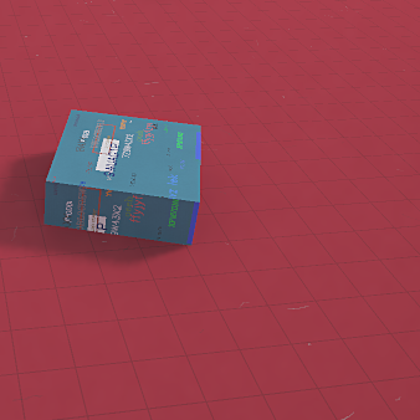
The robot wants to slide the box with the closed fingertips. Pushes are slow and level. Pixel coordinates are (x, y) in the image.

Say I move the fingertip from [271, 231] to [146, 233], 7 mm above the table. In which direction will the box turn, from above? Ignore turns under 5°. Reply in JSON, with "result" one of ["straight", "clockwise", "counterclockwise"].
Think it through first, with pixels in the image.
In the image, it goes mostly left.
The center of mass is at [126, 172]. Projected to the push's height, it's at [125, 180].
The push's line passes below the center of mass.
Pushing left, below the center of mass, turns it clockwise.
Answer: {"result": "clockwise"}
